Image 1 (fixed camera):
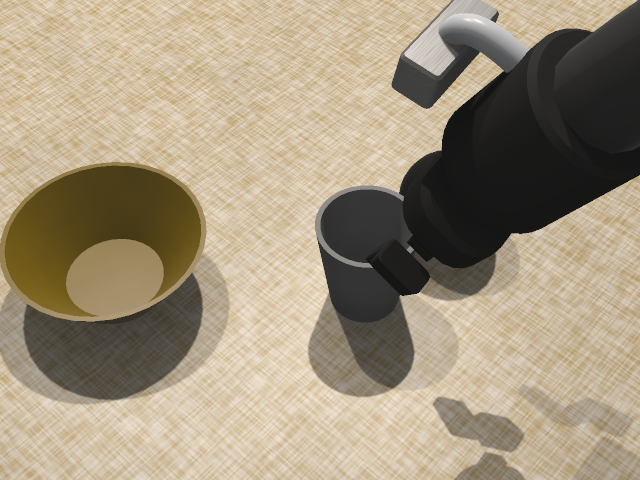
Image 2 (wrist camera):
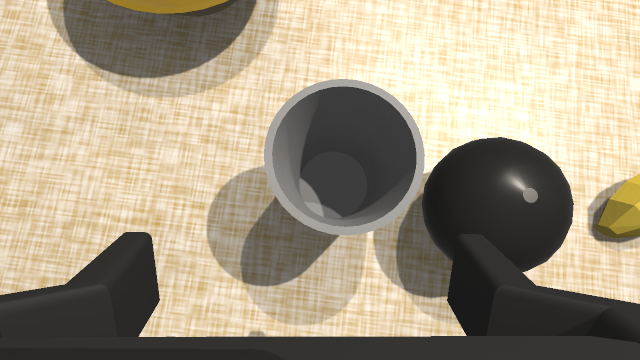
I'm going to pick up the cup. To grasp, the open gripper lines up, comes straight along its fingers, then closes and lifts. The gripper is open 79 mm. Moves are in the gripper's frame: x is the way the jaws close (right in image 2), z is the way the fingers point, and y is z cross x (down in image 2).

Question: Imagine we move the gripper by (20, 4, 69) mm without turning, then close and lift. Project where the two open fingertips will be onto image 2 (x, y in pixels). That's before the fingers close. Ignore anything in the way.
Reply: (260, 192) and (440, 194)

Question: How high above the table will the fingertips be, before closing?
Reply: 67 mm

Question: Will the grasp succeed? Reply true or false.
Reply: true

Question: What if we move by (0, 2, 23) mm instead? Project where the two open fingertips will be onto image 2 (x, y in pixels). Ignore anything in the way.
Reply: (182, 235) and (426, 237)

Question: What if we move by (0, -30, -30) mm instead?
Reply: (71, 206) and (532, 210)

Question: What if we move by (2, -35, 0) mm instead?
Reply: (148, 140) and (478, 145)

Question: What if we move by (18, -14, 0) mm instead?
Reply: (220, 221) and (525, 223)

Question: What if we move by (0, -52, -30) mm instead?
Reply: (44, 74) and (559, 84)

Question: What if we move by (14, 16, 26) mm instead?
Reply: (231, 270) and (461, 271)

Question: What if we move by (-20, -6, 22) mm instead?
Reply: (115, 215) and (368, 217)
